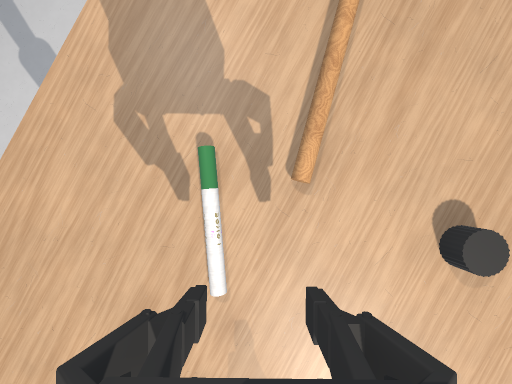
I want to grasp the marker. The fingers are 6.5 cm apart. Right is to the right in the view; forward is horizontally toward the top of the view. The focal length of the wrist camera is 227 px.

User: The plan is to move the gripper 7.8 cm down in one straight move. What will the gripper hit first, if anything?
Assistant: The marker

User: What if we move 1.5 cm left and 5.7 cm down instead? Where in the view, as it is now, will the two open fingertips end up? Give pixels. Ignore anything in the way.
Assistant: (204, 272) and (275, 273)

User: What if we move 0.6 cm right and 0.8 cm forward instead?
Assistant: (216, 292) and (315, 293)
